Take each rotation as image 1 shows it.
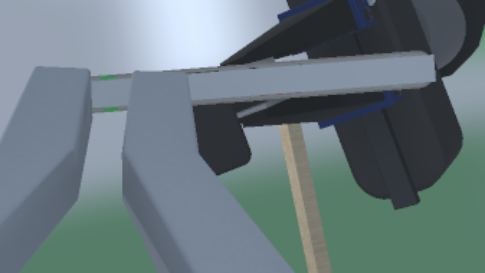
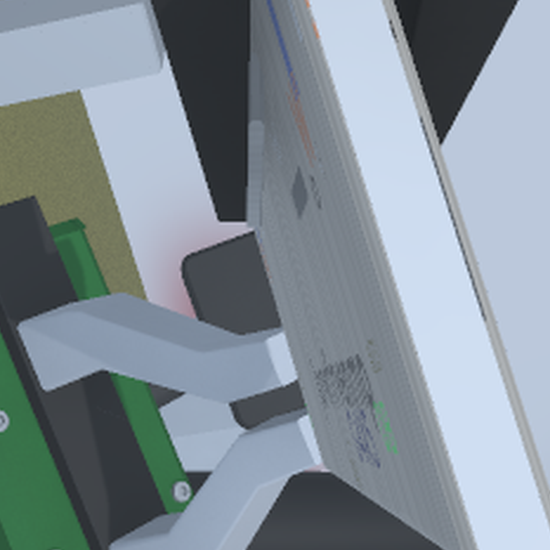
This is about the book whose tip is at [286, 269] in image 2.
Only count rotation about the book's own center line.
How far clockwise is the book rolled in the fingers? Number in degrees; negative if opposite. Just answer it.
16
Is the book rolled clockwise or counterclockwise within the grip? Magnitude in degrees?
clockwise, 16 deg
